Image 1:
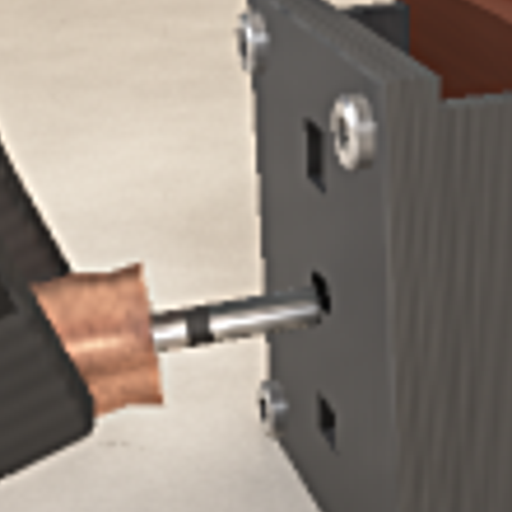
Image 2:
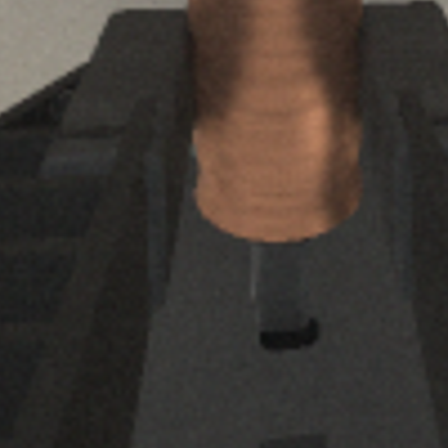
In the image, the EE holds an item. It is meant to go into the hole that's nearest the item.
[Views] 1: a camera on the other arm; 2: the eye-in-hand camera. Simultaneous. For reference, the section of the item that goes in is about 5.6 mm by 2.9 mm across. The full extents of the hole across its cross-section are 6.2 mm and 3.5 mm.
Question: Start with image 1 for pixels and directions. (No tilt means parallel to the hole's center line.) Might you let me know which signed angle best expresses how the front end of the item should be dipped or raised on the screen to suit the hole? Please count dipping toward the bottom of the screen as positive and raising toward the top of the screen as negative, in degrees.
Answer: +2°
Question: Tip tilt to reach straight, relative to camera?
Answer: 10° away from the camera.
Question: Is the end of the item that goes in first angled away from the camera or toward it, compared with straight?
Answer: toward
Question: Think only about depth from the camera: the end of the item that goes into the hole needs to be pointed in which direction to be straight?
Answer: Away from the camera
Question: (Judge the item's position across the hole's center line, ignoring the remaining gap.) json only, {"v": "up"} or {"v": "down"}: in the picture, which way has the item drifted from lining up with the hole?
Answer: {"v": "down"}
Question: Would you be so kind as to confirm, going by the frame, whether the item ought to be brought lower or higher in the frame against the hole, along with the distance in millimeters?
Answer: Higher, 1.3 mm
